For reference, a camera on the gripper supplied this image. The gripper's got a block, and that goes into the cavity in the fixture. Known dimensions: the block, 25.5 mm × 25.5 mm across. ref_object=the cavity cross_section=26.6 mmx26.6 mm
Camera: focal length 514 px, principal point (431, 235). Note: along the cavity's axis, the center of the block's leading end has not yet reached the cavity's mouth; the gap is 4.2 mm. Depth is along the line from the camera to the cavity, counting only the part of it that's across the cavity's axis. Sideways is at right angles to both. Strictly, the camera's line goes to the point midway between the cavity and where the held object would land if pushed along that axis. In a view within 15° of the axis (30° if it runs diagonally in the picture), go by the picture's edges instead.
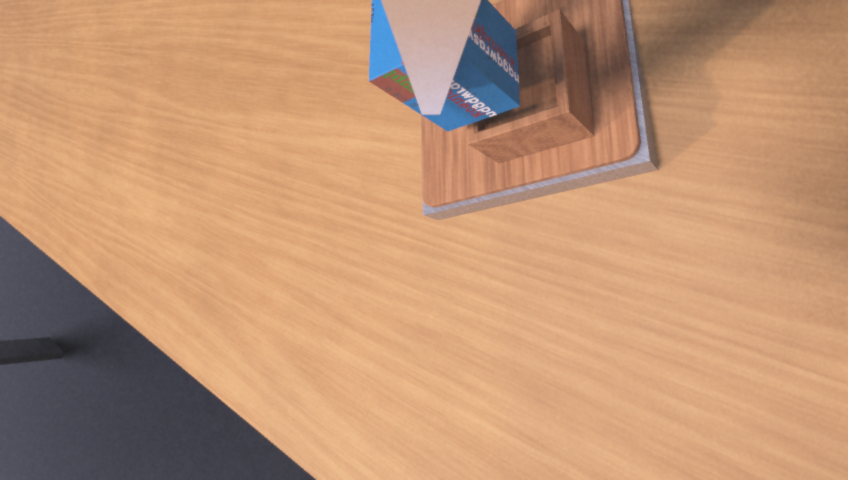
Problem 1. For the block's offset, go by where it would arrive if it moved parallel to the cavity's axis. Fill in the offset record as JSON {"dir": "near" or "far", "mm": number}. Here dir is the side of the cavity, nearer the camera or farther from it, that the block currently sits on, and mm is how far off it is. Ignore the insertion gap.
{"dir": "far", "mm": 5}
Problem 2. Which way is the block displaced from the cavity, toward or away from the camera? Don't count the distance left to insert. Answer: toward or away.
away
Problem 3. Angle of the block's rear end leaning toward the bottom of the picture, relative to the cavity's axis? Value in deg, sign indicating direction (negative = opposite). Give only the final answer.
0
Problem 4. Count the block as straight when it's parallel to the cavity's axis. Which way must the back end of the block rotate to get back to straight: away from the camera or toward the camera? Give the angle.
Toward the camera, 2°
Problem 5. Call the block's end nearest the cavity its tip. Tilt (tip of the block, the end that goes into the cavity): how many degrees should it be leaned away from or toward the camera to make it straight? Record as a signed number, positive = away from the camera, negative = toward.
2°
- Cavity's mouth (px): (511, 78)
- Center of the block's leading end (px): (481, 82)
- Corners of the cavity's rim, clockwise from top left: (473, 56), (548, 23), (555, 103), (476, 130)
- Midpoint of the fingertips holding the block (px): (431, 52)
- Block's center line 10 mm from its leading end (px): (463, 67)
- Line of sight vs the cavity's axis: 40 deg
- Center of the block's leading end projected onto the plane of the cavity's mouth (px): (488, 88)
